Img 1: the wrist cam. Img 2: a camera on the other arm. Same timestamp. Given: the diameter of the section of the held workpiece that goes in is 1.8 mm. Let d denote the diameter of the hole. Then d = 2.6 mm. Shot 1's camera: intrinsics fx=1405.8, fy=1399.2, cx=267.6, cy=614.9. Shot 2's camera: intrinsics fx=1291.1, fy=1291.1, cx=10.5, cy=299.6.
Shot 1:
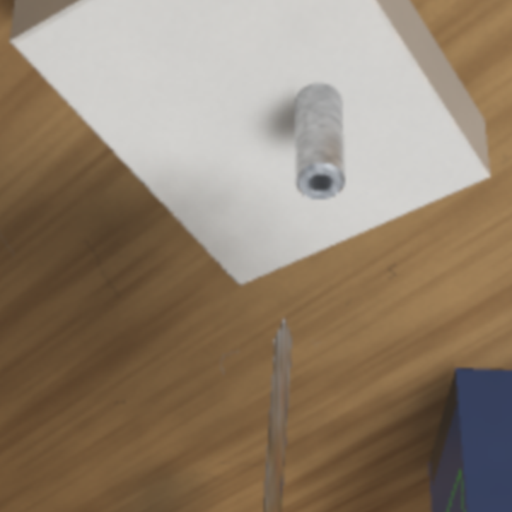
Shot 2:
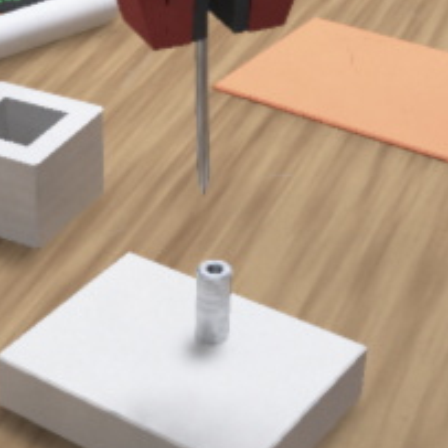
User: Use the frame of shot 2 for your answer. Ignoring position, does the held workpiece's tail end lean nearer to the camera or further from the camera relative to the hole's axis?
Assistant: nearer
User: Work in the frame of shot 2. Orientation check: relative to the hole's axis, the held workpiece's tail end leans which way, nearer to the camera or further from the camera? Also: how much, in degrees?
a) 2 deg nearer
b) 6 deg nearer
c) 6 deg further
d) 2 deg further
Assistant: a
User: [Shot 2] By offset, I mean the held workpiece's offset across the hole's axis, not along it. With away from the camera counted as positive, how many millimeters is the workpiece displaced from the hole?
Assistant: -4.9 mm
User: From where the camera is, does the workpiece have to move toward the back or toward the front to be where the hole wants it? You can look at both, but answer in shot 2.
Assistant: back
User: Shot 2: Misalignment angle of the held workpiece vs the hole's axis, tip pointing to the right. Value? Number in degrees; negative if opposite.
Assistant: 3
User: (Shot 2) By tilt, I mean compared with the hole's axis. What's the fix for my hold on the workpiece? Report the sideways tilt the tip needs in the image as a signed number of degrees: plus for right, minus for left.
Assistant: -3°
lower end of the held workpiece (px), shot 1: x=284, y=319
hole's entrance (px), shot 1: x=320, y=184
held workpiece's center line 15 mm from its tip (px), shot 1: x=277, y=433
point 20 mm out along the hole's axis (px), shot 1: x=323, y=324
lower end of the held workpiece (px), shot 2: x=203, y=194
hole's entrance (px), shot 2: x=214, y=268
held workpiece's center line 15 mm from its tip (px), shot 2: x=202, y=103
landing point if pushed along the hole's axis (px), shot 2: x=200, y=286
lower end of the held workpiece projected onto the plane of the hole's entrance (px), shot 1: x=283, y=206
